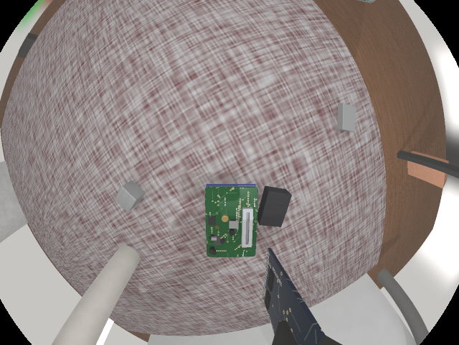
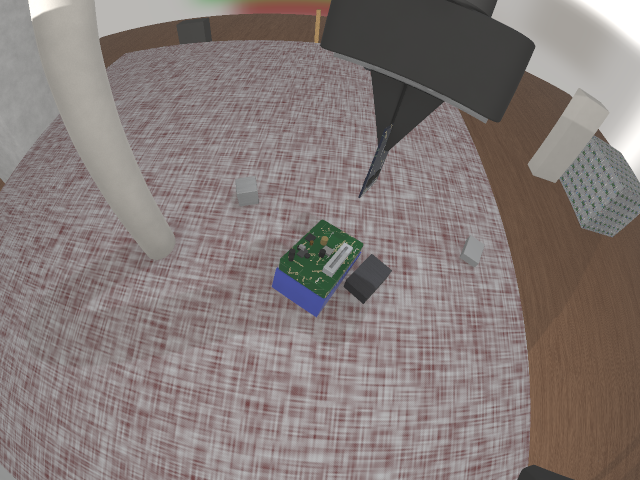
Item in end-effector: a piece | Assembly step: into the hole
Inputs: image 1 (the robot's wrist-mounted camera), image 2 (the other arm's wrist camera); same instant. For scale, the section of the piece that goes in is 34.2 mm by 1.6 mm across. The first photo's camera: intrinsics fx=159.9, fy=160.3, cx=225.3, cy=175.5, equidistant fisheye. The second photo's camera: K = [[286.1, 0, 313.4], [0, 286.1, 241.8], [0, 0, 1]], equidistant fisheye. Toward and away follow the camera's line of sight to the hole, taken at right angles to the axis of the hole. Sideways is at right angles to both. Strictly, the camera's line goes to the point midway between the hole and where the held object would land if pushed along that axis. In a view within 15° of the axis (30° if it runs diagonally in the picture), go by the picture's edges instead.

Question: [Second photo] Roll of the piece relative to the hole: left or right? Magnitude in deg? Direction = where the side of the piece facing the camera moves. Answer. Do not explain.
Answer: 0°

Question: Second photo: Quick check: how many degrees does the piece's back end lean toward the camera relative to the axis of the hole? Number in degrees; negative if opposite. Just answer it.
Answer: 0

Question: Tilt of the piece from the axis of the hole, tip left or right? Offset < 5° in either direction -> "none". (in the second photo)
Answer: none
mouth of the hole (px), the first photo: (247, 228)
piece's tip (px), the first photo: (266, 273)
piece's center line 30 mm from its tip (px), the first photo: (281, 310)
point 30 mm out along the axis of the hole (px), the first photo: (252, 239)
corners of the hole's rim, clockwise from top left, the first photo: (246, 212), (249, 212), (248, 244), (245, 244)
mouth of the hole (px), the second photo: (339, 256)
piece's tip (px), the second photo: (367, 189)
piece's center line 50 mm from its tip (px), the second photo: (389, 133)
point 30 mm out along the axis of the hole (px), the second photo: (348, 235)
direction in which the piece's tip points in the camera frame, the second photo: [-0.21, 0.68, 0.71]
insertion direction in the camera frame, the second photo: [-0.21, 0.68, 0.71]
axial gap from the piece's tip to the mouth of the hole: 83.0 mm
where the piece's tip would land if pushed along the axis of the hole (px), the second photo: (339, 256)
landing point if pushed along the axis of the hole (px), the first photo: (247, 228)
